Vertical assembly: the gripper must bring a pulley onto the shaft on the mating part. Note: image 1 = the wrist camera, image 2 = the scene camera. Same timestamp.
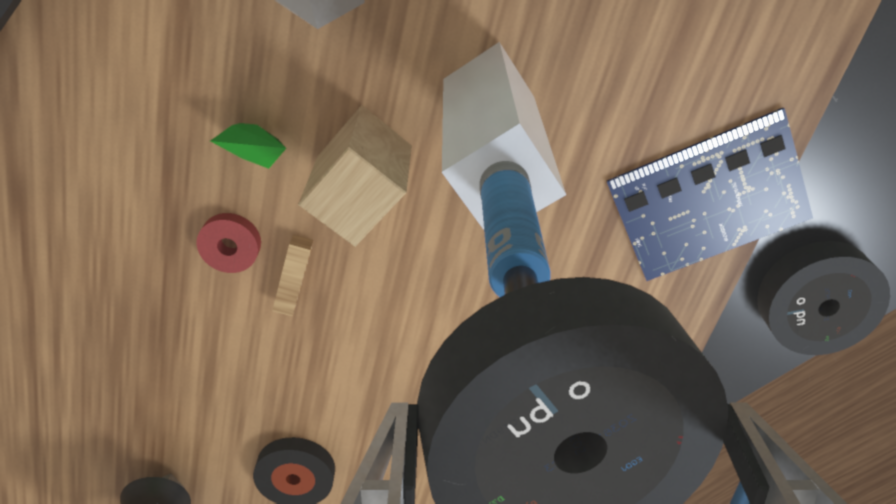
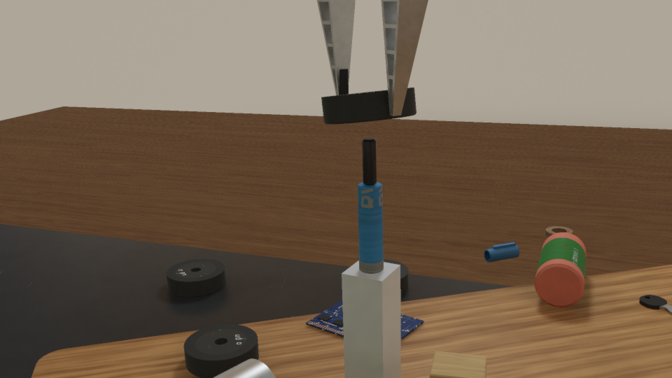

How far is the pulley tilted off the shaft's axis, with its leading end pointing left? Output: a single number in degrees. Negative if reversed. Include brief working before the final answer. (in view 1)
Leading end at [555, 395]
10 mm back along its center line: [572, 434]
If it were straight, that would be at [563, 434]
The difference has a component of 9.4 px right
At about 6.05 px/mm, that's 9.4 / 6.05 = 1.6 mm
Its rear end leans asin(1.6 / 10) = 9° that way, so its leading end points left
Answer: +9
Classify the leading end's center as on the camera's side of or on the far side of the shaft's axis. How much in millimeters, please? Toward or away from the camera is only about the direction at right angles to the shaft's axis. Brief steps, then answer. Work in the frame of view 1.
View 1: leading end at [555, 395], shaft at [531, 348]
View 2: leading end at [370, 119], shaft at [369, 138]
Let g be the gap along the axis, d the offset away from view 1's camera, and s the offset to the right in view 1
s ≈ 2.9 mm
In view 1 it looks 8.8 mm out along the axis: 0.6 g + 0.8 d - 0.01 s = 8.8
In view 2 it looks 10.5 mm out along the axis: 0.98 g + 0.14 d + 0.16 s = 10.5
Solving: g = 9.7 mm, d = 3.8 mm
Answer: 3.8 mm to the far side
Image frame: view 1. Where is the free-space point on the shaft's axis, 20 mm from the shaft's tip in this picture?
[543, 422]
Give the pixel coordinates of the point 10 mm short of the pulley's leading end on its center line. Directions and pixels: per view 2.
[368, 100]
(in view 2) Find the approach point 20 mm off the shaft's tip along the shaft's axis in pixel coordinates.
[368, 101]
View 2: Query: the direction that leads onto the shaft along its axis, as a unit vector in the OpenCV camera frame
[0.03, 0.96, 0.28]
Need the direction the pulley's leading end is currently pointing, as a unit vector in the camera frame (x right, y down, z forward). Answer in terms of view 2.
[0.11, 0.98, 0.14]
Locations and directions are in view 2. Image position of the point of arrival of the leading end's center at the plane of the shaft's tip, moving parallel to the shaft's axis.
[370, 136]
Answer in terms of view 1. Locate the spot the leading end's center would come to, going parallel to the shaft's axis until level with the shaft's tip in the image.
[548, 361]
